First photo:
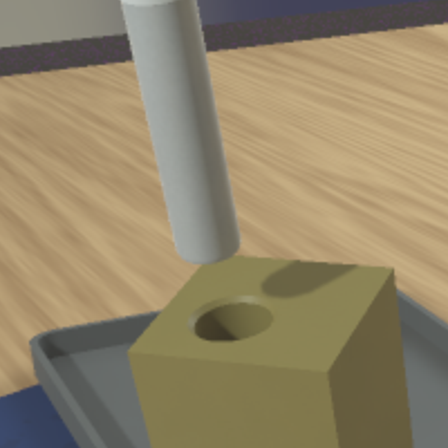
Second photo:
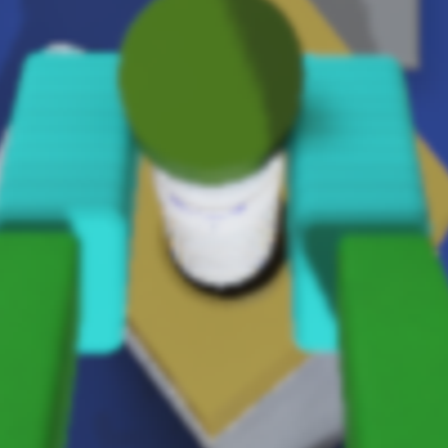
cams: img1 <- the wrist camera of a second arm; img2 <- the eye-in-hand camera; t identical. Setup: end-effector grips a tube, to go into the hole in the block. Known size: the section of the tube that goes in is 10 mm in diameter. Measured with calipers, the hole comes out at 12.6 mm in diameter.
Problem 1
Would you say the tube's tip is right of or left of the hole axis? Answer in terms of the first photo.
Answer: left
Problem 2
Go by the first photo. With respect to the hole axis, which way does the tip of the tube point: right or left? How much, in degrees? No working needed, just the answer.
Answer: 0 degrees
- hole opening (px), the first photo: (232, 318)
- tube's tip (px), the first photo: (209, 250)
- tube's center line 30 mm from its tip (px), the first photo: (170, 57)
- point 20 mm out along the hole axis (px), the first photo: (209, 202)
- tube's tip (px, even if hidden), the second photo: (221, 229)
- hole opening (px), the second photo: (229, 232)
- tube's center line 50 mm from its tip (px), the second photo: (216, 145)
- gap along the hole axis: 12 mm
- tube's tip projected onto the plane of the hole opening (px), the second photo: (222, 245)
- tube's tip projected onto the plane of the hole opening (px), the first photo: (223, 319)
